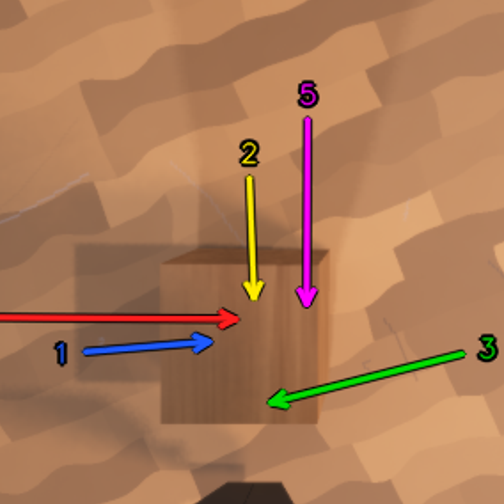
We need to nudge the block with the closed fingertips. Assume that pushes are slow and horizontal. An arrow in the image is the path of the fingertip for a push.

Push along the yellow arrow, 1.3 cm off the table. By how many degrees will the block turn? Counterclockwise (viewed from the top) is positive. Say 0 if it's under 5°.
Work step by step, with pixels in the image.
The push goes from (249, 177) to (254, 297).
In the image, it goes mostly down.
The center of mass is at (252, 329).
The push's line passes through the center of mass.
Pushing down, through the center of mass, slides it with almost no turn.
Answer: 0
